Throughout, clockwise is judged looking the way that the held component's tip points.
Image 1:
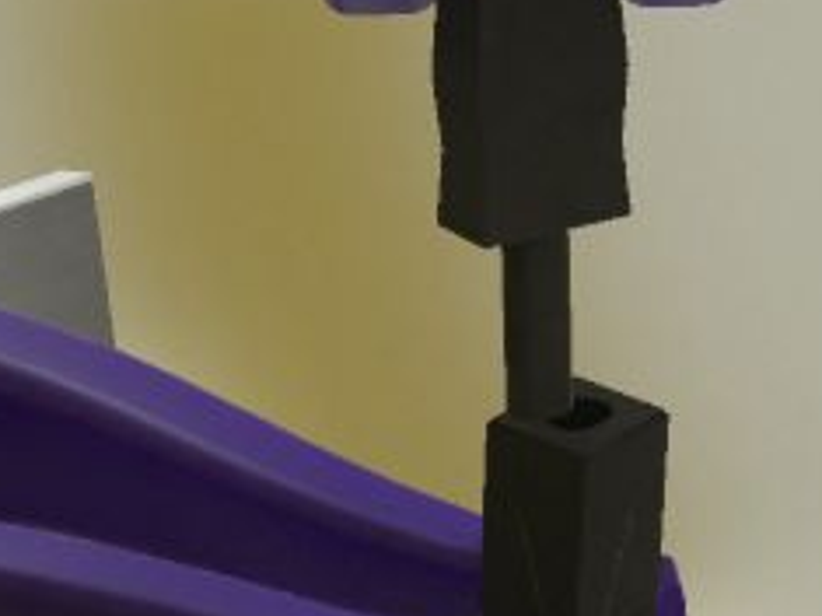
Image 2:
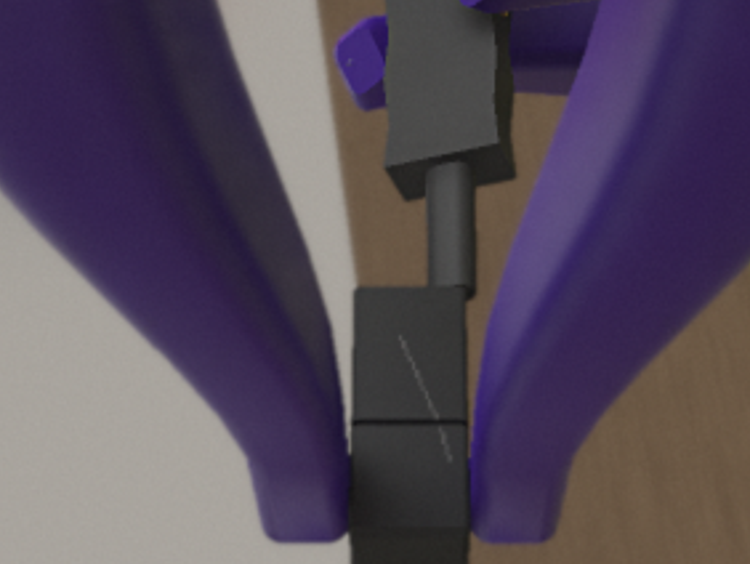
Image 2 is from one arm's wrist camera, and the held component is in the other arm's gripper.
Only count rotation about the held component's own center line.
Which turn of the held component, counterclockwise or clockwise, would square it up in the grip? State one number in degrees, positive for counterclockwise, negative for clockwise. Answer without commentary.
-32
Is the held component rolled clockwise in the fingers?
No
